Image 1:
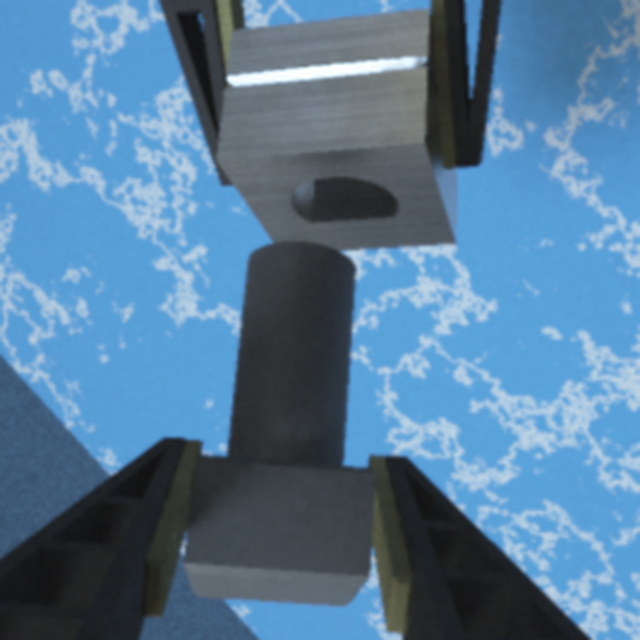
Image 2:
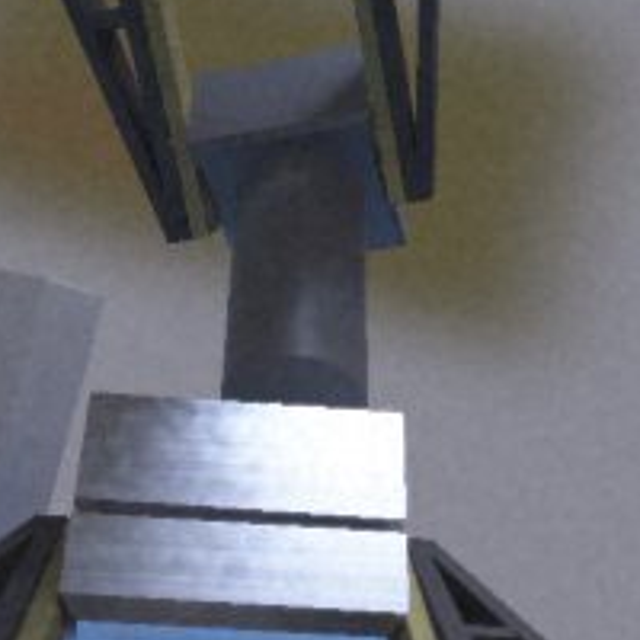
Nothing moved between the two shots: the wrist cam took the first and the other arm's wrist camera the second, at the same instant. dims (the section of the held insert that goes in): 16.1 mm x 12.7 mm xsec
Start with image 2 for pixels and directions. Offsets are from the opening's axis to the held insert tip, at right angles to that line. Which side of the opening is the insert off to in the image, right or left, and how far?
Right, 5 mm
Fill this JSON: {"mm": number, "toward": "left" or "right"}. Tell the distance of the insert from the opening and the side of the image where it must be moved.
{"mm": 5, "toward": "left"}
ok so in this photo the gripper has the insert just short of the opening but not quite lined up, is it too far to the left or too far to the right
too far to the right
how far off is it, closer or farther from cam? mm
closer, 2 mm
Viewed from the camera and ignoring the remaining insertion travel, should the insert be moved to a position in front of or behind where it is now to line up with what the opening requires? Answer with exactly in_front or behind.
behind
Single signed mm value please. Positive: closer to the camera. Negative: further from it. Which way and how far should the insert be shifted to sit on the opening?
-2
